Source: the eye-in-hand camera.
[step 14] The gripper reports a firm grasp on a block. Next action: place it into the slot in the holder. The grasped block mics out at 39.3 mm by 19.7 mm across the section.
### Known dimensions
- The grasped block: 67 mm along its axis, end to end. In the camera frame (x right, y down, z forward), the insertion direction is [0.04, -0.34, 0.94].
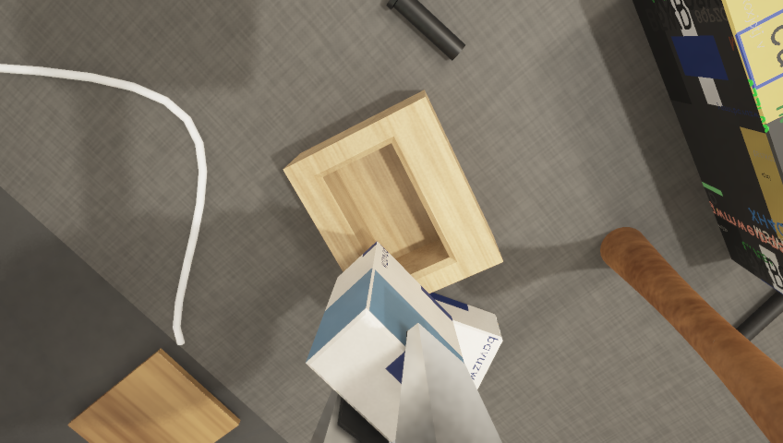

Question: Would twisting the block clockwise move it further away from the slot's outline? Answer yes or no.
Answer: No

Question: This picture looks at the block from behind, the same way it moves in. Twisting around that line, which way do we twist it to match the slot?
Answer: Clockwise.

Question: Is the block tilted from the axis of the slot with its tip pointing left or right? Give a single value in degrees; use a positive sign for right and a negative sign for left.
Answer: -1

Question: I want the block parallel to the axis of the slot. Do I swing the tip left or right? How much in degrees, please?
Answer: right, 1°

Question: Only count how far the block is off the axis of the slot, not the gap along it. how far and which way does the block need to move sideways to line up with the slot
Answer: 6.3 mm left

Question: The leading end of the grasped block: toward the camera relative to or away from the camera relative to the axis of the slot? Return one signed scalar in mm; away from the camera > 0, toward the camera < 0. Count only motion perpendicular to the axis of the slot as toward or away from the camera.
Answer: 28.0

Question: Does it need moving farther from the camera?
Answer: No.

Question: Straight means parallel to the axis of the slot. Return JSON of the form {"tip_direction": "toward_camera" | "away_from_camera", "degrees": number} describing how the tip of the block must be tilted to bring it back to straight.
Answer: {"tip_direction": "toward_camera", "degrees": 8}

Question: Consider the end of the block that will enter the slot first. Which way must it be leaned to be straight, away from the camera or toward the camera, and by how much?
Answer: Toward the camera, 8°
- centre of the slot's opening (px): (387, 220)
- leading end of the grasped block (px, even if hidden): (395, 296)
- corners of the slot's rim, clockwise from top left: (321, 178), (391, 144), (449, 259), (383, 288)
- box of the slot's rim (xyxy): [321, 144, 449, 288]
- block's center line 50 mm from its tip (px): (394, 360)
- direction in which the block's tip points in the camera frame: [0.00, -0.21, 0.98]
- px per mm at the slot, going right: 2.9
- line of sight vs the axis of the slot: 19°
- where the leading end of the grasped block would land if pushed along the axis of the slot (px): (395, 293)
